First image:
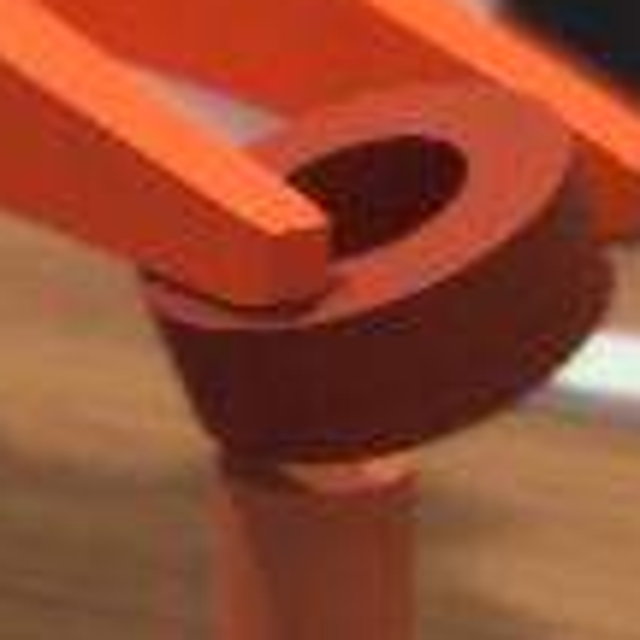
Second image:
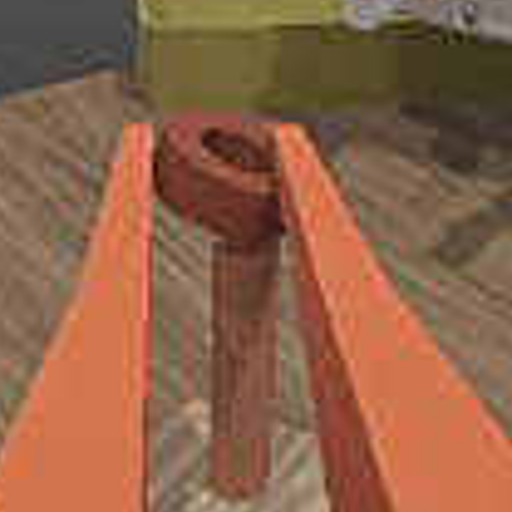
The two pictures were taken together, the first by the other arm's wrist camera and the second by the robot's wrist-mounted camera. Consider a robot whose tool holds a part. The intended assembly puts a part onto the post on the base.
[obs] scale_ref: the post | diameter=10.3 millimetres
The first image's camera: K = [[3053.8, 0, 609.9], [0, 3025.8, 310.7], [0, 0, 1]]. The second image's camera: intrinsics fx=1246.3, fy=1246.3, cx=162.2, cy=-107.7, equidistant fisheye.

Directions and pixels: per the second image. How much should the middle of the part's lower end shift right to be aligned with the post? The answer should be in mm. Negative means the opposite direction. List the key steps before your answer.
Leading end at (217, 198), post at (247, 237)
Gap along the axis ≈ 6.1 mm
Pushed straight on, it lands at (216, 234)
Its miss has a component of 30.6 px left
Scale that way ≈ 6.76 px/mm
Offset = 30.6 / 6.76 = 4.5 mm
Answer: 4.5
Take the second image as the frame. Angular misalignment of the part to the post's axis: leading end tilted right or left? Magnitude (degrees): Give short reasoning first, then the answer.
Leading end at (217, 198)
10 mm back along its center line: (244, 141)
If it were straight, that would be at (218, 137)
The difference has a component of 25.8 px right
At about 6.98 px/mm, that's 25.8 / 6.98 = 3.7 mm
Its upper end leans asin(3.7 / 10) = 22° that way, so its leading end points left
Answer: left, 22°
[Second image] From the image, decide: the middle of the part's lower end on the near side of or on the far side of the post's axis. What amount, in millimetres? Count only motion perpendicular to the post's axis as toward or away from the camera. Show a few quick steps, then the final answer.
The second image: leading end at (217, 198), post at (247, 237)
The first image: leading end at (403, 335), post at (316, 456)
Let g be the gap along the axis, d the offset away from the second image's camera, and s the offset to the right in the second image
s ≈ -4.5 mm
In the second image it looks 5.7 mm out along the axis: 0.86 g + 0.51 d + 0.01 s = 5.7
In the first image it looks 6.2 mm out along the axis: 0.93 g - 0.31 d - 0.17 s = 6.2
Solving: g = 6.1 mm, d = 0.9 mm
Answer: far side, 0.9 mm
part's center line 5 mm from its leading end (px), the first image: (373, 254)
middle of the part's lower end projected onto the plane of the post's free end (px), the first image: (403, 446)
